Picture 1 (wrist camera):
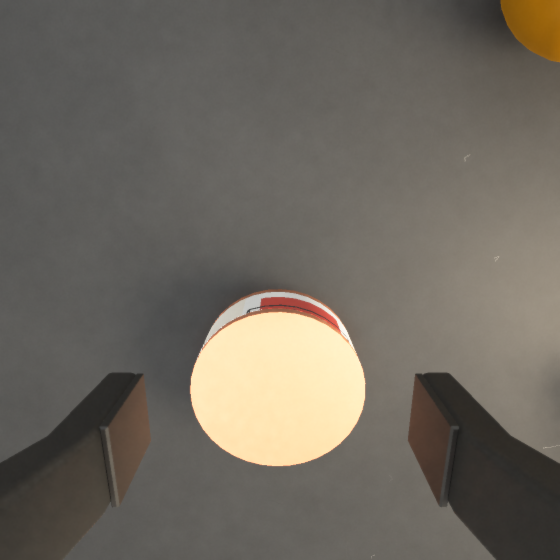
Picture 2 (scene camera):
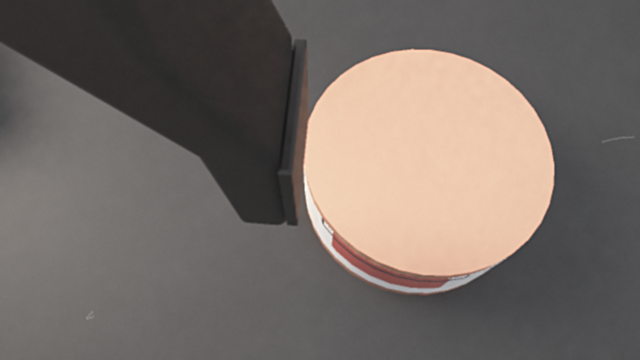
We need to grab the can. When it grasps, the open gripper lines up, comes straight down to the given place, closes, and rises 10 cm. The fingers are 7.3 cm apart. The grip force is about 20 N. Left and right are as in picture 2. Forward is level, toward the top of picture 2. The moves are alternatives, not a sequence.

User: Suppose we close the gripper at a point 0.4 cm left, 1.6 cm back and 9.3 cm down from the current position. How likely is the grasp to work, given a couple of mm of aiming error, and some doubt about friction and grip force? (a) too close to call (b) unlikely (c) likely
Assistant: b

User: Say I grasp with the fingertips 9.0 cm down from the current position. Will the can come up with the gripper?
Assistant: No.

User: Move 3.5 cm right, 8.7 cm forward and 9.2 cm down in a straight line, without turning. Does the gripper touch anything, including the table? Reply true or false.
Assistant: true

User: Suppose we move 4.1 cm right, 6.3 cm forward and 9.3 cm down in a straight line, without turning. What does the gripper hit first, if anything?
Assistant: The can
